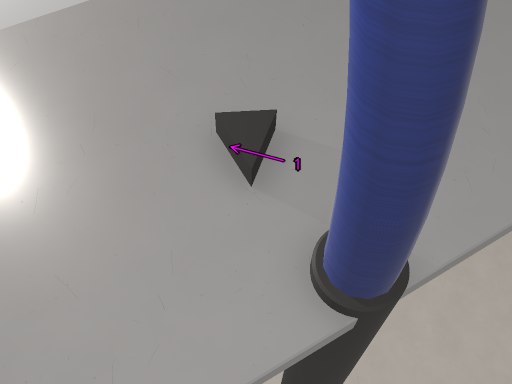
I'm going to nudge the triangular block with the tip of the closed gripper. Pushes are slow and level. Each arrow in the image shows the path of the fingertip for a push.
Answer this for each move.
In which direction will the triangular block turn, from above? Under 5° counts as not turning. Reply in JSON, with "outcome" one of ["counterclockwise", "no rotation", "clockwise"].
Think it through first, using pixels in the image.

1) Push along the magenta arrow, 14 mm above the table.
Center of mass: (247, 139)
Path: (283, 160) to (231, 146)
Looking along the push, its line passes 14 mm left of the center of mass.
Pushing on the left turns it clockwise.
Answer: {"outcome": "clockwise"}
